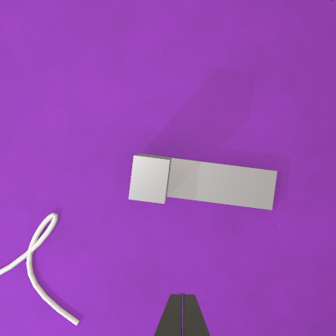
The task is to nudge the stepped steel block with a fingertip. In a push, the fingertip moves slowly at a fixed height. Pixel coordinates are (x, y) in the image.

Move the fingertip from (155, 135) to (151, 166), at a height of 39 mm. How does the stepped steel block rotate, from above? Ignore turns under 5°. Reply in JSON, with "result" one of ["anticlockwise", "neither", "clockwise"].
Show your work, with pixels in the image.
In the image, it goes mostly down.
The center of mass is at (179, 179).
The push's line passes left of the center of mass.
Pushing down, left of the center of mass, turns it counterclockwise.
Answer: {"result": "anticlockwise"}
